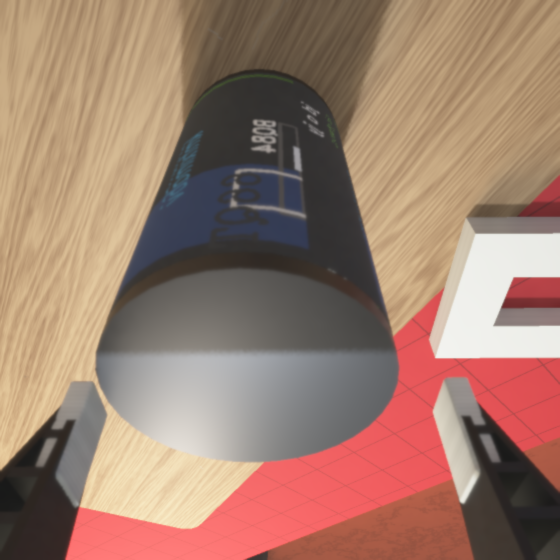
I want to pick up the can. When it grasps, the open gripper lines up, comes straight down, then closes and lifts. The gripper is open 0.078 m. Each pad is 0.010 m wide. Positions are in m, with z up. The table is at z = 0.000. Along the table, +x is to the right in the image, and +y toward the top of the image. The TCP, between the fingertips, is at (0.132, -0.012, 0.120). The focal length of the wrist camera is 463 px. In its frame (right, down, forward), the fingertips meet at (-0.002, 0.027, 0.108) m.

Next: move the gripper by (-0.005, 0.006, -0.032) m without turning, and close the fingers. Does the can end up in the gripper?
Yes
